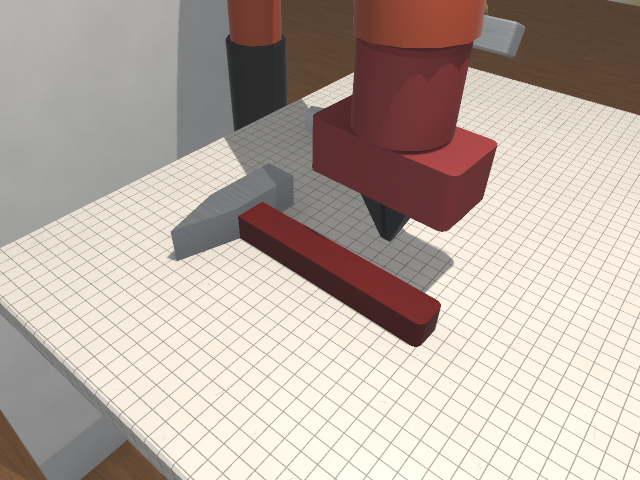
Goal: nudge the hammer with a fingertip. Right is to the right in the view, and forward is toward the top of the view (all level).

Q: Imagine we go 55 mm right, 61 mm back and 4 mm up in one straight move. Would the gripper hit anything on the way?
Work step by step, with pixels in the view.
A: Path of the gripper's tip: (387, 238) to (472, 290)
Height above the table: 18 mm to 22 mm
Nothing is in the way.
Answer: No.
